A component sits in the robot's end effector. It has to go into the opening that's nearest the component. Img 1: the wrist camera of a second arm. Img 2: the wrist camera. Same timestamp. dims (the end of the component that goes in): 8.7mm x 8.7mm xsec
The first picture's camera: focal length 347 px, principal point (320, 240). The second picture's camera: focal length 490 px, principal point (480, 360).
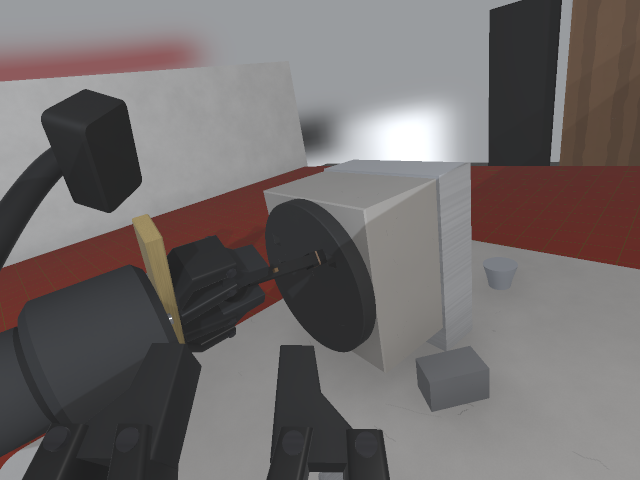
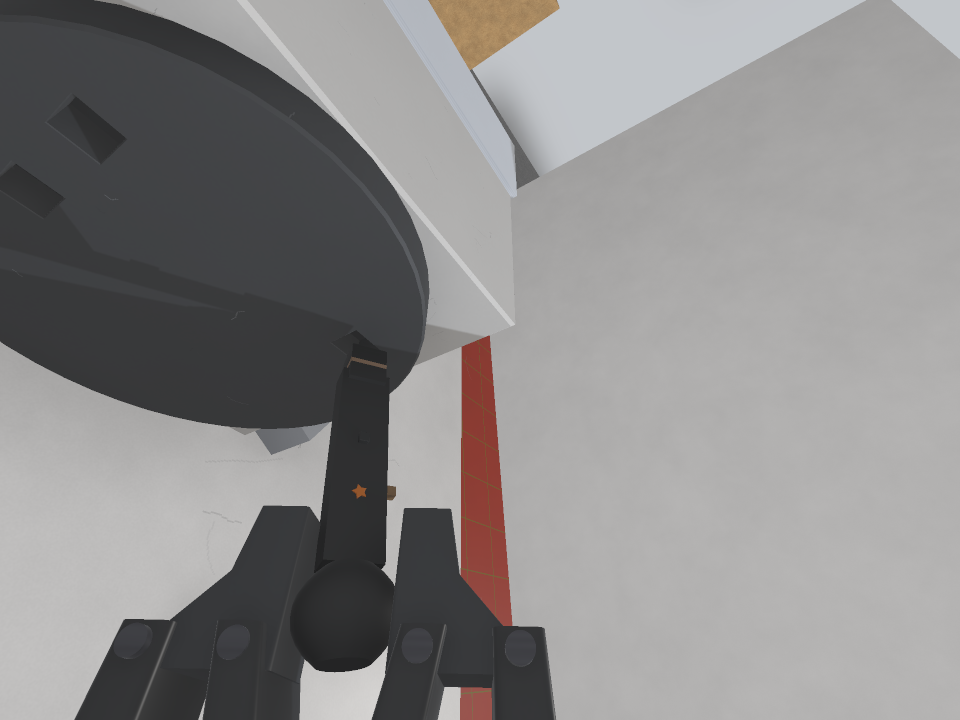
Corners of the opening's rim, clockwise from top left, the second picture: (330, 342), (356, 330), (379, 350), (354, 361)
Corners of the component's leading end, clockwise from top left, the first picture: (316, 253), (322, 249), (327, 261), (320, 265)
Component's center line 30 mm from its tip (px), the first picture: (280, 270)
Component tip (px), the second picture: (364, 358)
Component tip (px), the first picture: (321, 257)

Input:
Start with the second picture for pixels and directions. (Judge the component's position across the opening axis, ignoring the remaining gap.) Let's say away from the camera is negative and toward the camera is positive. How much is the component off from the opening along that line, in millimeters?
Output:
+4 mm

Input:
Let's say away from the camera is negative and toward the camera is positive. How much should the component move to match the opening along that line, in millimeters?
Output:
-4 mm
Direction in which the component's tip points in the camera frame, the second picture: [-0.11, -0.72, 0.68]
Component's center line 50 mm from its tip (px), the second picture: (351, 551)

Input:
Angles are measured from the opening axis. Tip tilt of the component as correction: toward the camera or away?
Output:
As correction, the tip should be tilted 6° toward the camera.

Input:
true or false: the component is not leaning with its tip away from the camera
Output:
false
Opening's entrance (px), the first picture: (331, 260)

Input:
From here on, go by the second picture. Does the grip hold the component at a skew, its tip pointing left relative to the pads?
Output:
Yes

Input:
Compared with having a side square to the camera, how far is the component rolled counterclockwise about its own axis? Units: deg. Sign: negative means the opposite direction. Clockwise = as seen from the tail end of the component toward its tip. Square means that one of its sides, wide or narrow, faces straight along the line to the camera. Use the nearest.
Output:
-15
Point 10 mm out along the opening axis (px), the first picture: (318, 266)
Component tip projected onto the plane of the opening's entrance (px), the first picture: (329, 253)

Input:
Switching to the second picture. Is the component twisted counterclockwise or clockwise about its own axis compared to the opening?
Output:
Counterclockwise

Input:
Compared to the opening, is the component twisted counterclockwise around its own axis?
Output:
Yes

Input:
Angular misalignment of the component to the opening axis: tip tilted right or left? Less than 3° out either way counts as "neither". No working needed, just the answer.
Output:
Left
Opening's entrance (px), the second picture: (355, 346)
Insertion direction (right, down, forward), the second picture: [0.02, -0.77, 0.63]
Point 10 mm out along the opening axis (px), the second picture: (348, 376)

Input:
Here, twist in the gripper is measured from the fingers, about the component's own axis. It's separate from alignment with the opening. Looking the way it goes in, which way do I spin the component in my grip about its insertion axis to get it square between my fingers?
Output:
Counterclockwise
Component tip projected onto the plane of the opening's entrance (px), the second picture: (368, 339)
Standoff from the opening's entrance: 6 mm

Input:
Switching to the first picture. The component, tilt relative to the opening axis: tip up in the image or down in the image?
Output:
Down

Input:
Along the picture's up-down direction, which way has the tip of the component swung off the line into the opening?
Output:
Downward
